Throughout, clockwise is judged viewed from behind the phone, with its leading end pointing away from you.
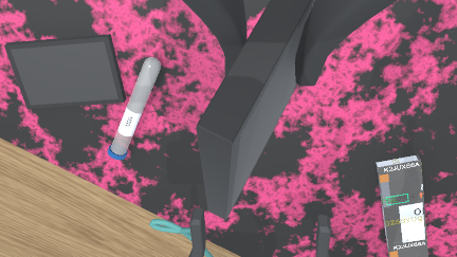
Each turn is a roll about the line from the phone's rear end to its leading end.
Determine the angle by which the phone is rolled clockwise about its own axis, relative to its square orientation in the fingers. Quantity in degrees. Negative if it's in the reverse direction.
28
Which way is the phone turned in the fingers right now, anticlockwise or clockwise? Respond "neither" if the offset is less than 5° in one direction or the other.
clockwise
